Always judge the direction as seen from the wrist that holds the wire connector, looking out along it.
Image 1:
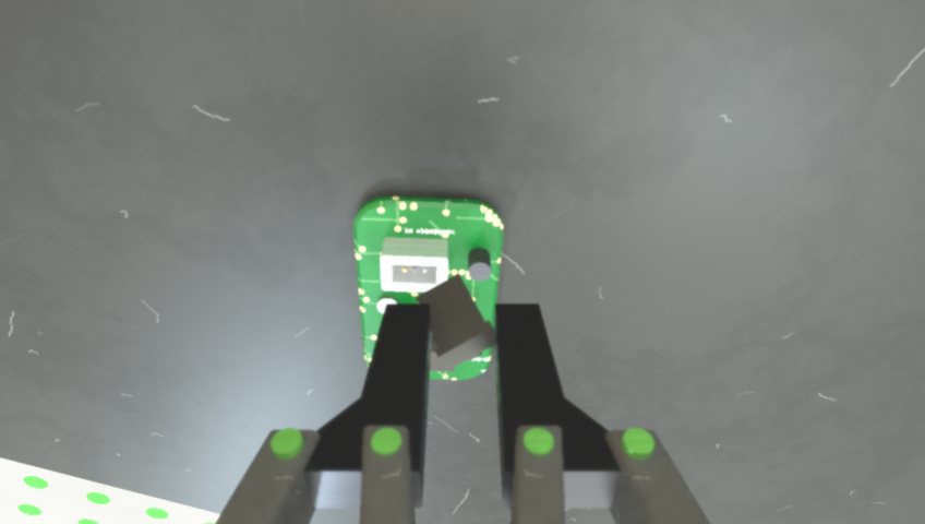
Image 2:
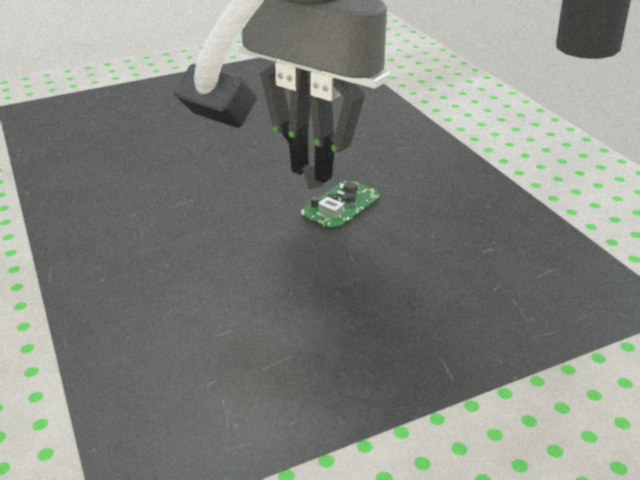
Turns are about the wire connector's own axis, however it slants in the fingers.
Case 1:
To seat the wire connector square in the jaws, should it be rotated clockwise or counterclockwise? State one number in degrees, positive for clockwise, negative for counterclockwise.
20.1
